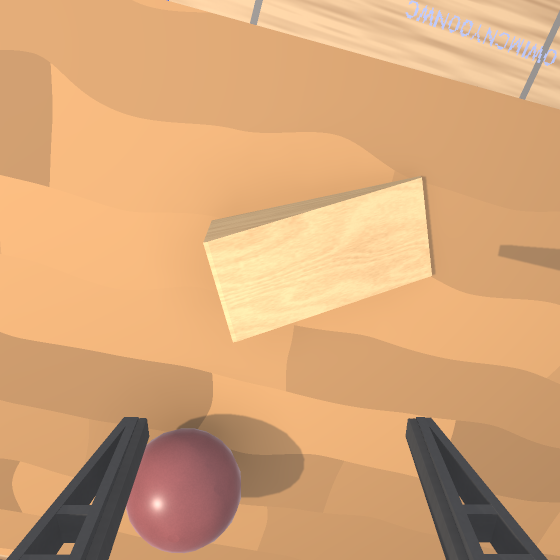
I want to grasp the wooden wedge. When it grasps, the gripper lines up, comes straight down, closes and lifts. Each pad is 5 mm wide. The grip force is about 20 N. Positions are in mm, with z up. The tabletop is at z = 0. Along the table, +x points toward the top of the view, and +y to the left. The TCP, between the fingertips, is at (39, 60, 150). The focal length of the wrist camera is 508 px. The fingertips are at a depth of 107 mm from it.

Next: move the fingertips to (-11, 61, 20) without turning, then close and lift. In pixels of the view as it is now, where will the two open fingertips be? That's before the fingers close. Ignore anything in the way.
(219, 324) and (331, 324)

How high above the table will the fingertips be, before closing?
20 mm

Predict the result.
It slips out as the fingers close.

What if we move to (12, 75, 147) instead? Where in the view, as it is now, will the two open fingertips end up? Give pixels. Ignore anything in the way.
(100, 505) and (327, 505)

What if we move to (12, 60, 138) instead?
(171, 476) and (384, 476)
